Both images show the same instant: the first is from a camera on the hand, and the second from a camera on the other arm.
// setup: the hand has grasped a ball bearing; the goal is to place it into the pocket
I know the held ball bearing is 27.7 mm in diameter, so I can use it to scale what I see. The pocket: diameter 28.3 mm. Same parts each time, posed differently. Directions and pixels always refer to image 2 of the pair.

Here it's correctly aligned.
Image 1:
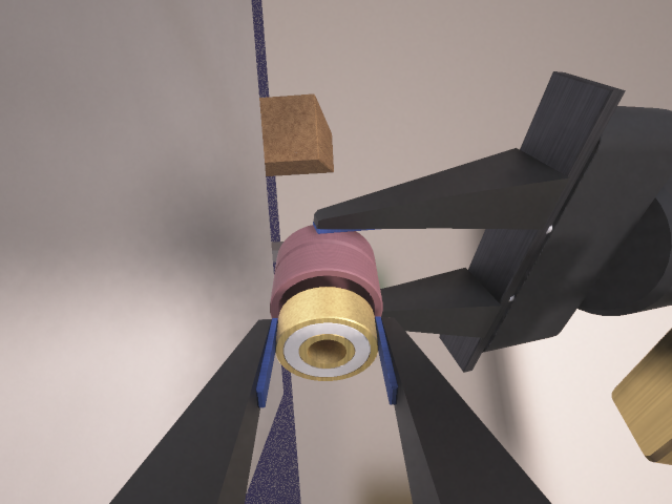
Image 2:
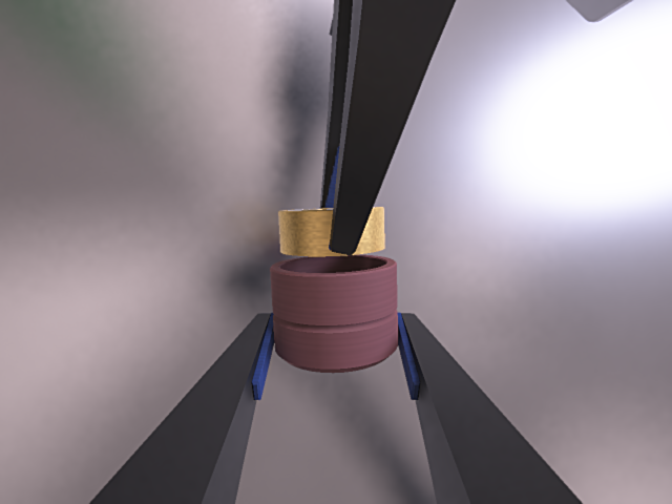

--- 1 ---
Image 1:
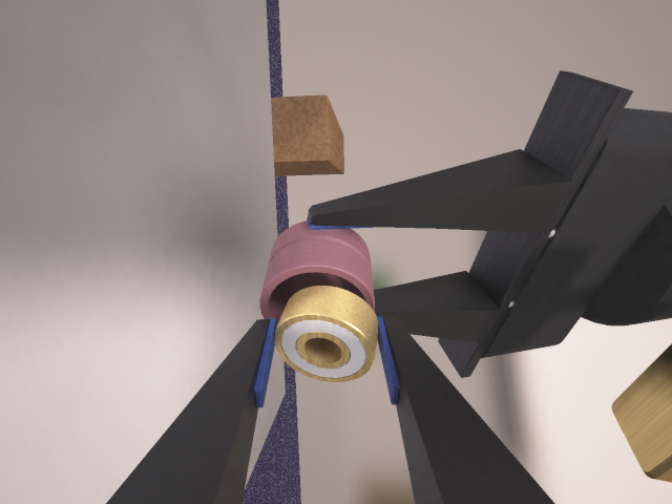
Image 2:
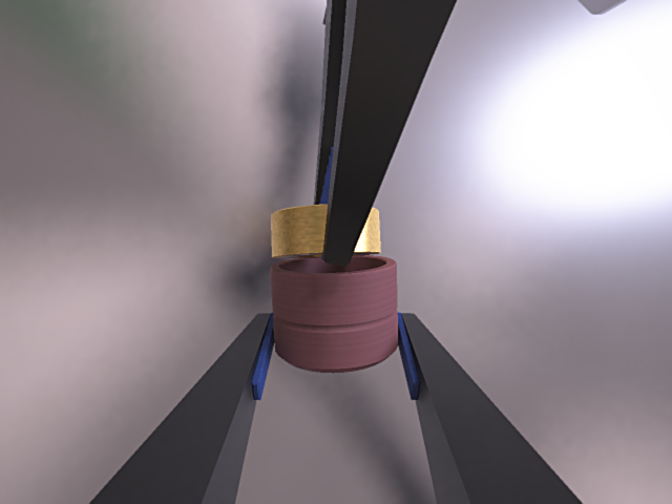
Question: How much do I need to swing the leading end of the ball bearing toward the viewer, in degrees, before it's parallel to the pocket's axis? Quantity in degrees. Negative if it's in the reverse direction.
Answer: -11

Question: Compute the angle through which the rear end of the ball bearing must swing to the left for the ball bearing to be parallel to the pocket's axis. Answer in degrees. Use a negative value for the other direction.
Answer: 0

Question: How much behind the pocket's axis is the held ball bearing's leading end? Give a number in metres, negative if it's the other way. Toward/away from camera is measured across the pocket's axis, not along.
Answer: -0.0043

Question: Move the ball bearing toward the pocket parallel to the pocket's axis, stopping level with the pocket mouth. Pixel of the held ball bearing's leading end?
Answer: (327, 265)

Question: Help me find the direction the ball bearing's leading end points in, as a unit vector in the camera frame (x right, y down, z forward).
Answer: [0.04, 1.00, -0.06]

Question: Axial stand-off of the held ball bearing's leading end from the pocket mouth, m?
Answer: 0.0027 m

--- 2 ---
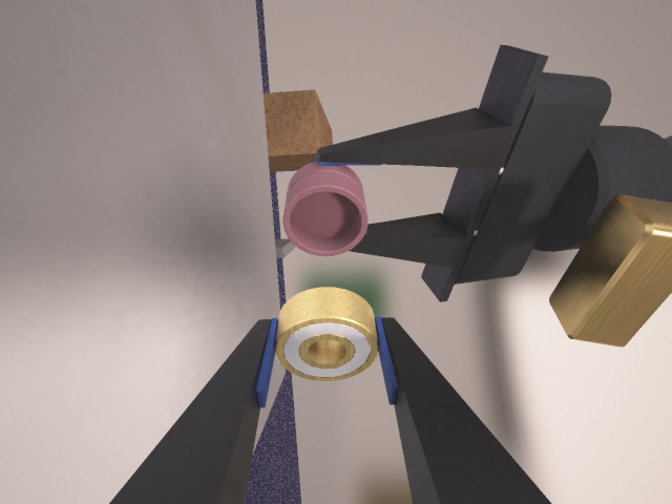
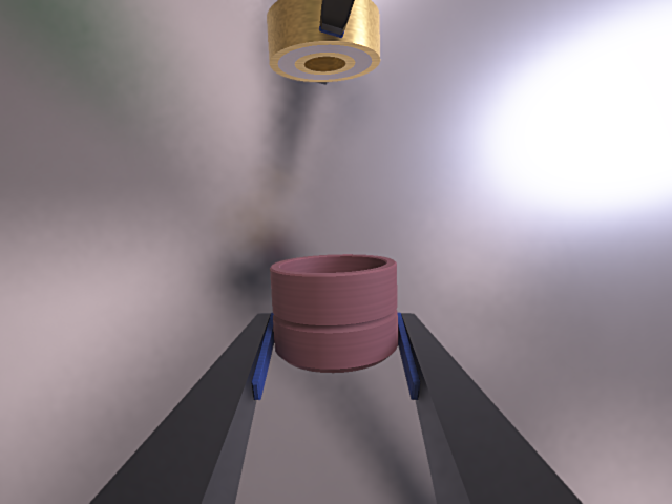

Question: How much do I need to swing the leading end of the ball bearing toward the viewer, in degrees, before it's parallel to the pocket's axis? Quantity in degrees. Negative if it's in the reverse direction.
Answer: 0

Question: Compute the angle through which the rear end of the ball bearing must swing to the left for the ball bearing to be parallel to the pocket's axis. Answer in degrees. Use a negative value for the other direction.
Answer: 0

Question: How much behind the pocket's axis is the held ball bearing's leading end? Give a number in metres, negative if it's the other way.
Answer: 0.0000

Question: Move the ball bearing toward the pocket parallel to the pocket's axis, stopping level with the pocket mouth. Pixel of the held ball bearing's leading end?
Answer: (332, 262)

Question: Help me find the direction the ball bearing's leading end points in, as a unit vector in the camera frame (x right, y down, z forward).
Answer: [0.04, 0.99, 0.13]

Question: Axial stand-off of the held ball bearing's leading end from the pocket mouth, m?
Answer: 0.0505 m

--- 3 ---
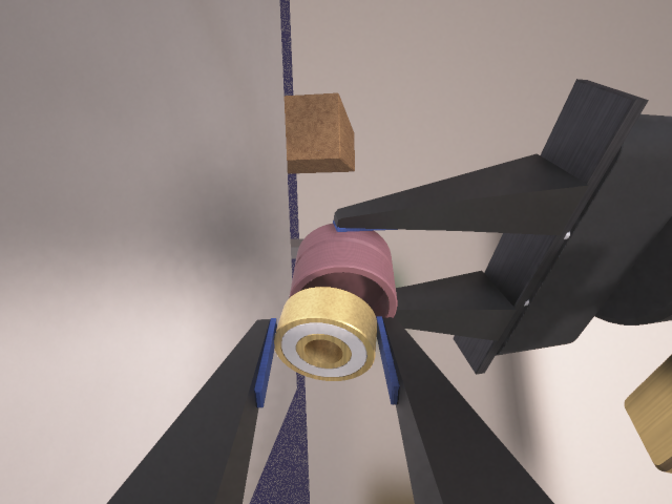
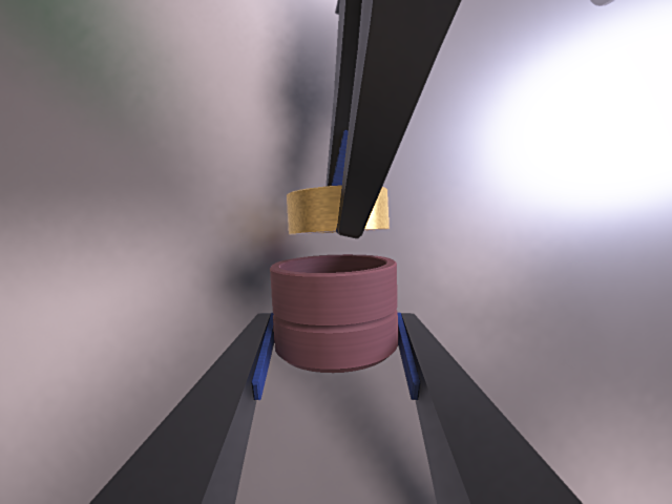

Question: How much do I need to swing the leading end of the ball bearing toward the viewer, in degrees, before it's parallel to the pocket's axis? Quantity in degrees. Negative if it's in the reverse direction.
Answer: -6

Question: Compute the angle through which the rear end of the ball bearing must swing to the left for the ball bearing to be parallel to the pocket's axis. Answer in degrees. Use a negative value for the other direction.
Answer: -1

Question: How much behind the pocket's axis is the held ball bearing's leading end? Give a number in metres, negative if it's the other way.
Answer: 0.0041

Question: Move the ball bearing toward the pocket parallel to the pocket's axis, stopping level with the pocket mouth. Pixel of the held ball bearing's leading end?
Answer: (340, 260)

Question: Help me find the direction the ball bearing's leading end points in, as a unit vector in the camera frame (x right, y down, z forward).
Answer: [0.06, 1.00, 0.03]

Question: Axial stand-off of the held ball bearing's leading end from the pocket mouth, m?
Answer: 0.0080 m
